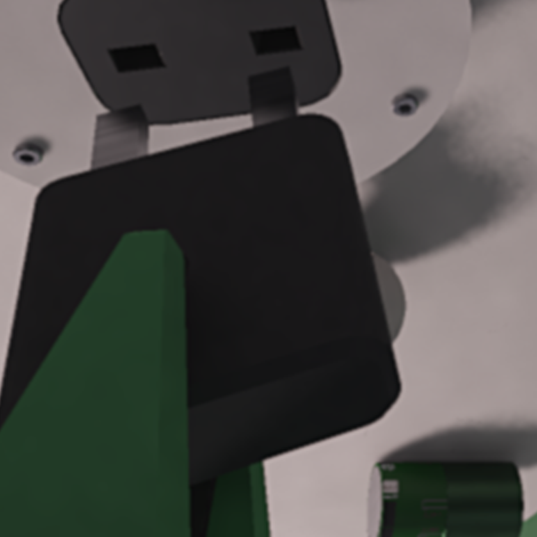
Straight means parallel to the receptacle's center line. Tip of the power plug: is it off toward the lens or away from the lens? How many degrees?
Away from the lens, 10°
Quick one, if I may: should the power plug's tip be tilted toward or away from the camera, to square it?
Toward
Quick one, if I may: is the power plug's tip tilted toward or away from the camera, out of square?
Away
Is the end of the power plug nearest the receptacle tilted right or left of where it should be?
left
